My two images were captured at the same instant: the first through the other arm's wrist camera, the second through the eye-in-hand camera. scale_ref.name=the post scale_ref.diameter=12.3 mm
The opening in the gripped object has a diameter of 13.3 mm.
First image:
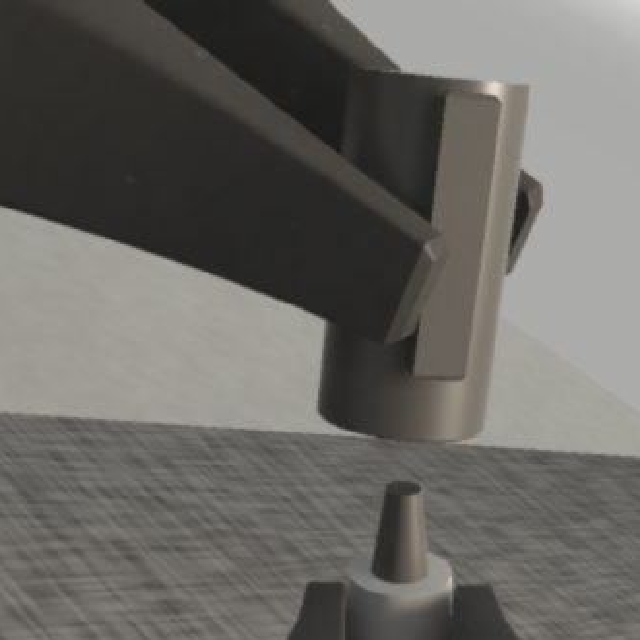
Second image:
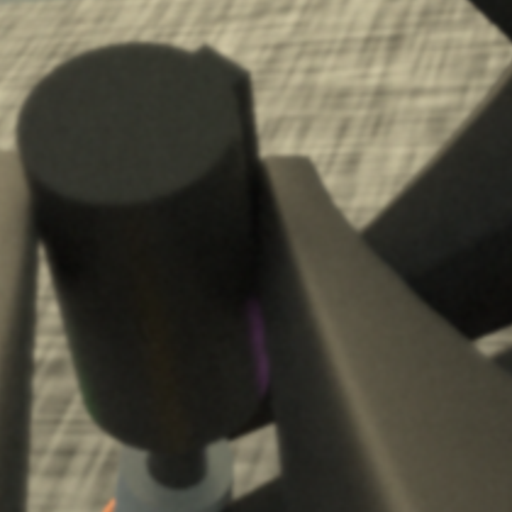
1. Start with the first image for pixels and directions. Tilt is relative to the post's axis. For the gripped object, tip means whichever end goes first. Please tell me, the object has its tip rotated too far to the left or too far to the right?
Too far to the left.
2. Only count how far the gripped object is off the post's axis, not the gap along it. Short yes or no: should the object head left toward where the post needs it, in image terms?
No
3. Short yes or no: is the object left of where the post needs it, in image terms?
Yes
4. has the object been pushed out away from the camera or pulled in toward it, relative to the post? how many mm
pushed out away from the camera, 1.7 mm
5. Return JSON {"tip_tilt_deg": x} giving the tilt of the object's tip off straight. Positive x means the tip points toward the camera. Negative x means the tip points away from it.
{"tip_tilt_deg": 8}
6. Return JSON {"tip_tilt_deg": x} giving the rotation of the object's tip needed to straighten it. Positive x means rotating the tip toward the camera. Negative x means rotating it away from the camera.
{"tip_tilt_deg": -8}
